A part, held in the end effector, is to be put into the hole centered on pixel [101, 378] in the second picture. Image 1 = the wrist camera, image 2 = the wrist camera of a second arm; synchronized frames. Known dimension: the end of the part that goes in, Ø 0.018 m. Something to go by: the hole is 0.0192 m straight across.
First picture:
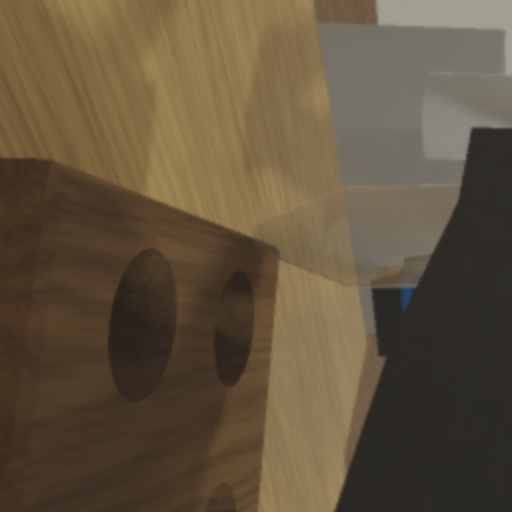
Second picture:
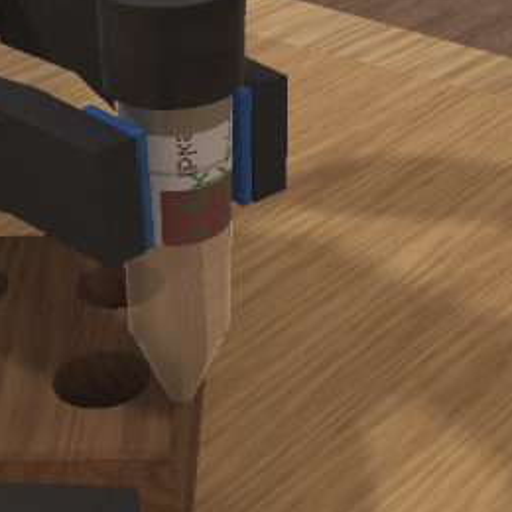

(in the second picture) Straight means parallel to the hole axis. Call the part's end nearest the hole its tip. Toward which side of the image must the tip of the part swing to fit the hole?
Right
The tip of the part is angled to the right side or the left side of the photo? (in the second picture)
It is angled to the left side.
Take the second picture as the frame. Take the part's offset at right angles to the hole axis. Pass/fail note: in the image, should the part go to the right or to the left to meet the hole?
To the left
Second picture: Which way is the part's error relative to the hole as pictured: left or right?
Right
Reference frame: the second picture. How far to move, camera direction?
8.3 mm away from the camera.
